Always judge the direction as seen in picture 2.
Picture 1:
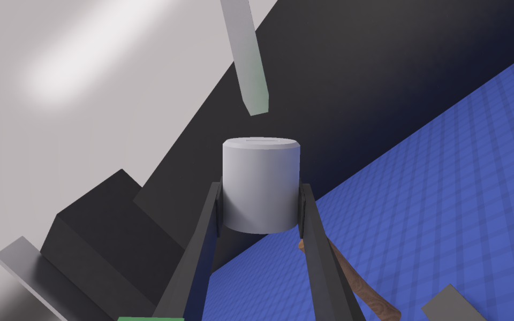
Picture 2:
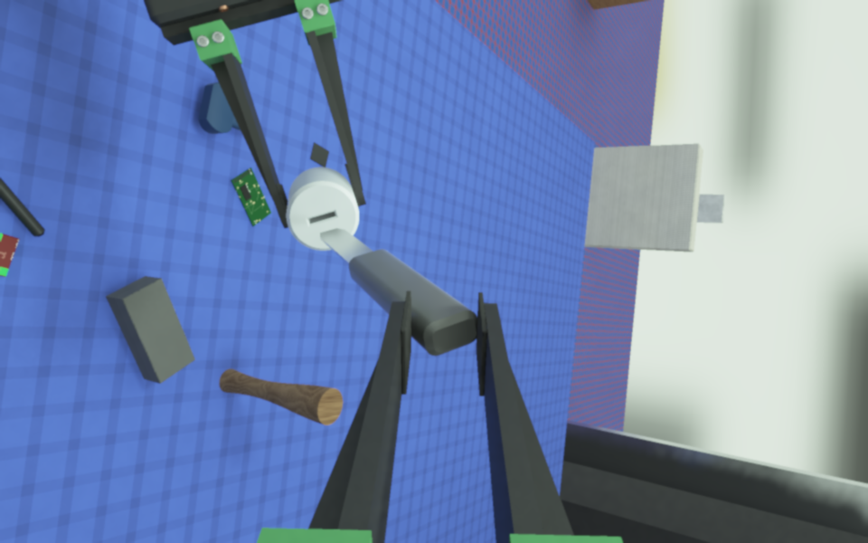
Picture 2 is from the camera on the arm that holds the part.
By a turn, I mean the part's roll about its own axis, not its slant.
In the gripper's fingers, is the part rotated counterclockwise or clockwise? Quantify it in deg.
Counterclockwise, 11 degrees
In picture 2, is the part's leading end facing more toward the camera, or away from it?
Away
